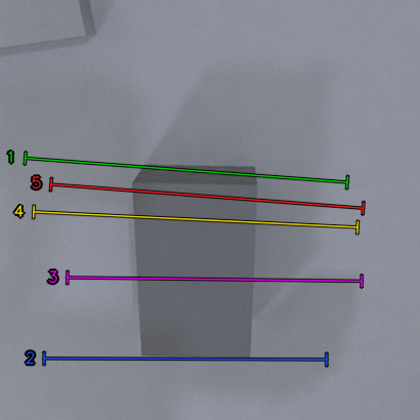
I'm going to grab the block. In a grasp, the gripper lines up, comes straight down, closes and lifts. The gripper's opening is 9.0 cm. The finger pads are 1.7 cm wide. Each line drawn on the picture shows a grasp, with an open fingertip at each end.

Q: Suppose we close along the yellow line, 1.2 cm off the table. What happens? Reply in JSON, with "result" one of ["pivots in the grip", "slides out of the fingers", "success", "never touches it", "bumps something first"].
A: {"result": "success"}
